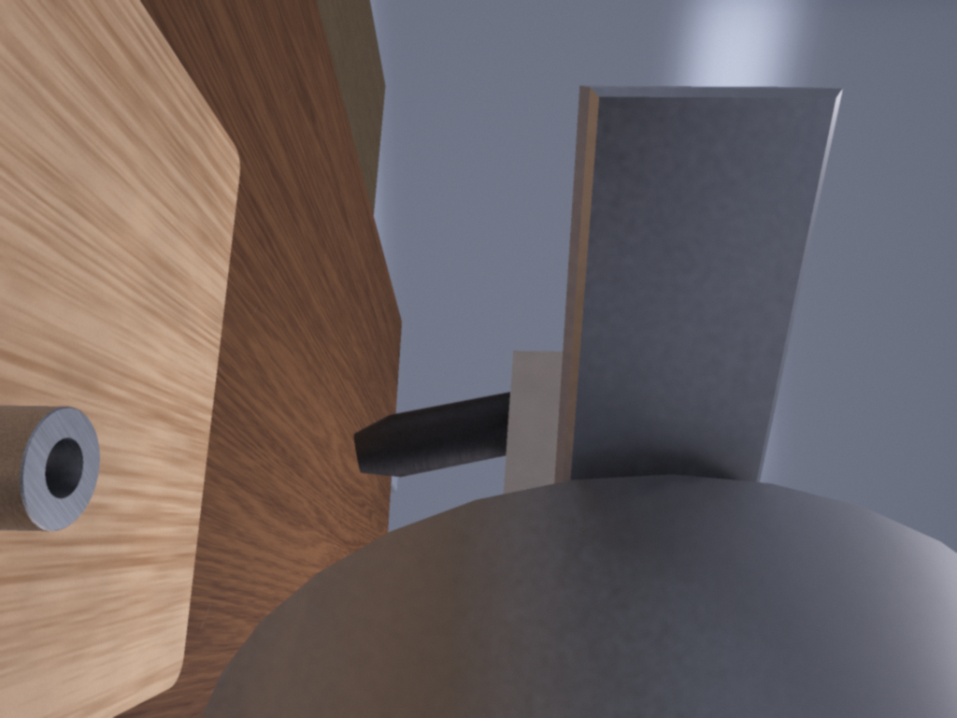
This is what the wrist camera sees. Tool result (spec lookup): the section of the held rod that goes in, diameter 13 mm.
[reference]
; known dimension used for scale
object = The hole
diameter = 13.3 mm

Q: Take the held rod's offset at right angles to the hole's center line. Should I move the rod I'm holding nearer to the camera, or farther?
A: I should move it farther.

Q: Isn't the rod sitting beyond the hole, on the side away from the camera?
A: No

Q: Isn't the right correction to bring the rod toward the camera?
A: No

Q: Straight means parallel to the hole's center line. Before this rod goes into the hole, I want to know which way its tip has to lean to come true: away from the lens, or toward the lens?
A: Away from the lens

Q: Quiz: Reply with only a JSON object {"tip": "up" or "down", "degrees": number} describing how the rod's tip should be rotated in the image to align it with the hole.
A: {"tip": "up", "degrees": 12.3}

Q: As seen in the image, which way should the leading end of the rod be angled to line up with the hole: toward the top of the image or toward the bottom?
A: top

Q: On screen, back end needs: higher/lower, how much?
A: Lower, 12.3°

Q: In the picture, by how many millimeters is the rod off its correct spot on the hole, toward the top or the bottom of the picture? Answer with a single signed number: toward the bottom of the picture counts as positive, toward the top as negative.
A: -4 mm

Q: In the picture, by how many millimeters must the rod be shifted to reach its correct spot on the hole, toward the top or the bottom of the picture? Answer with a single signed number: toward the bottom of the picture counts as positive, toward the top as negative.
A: +4 mm

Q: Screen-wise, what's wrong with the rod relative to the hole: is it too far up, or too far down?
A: It's too far up on the screen.
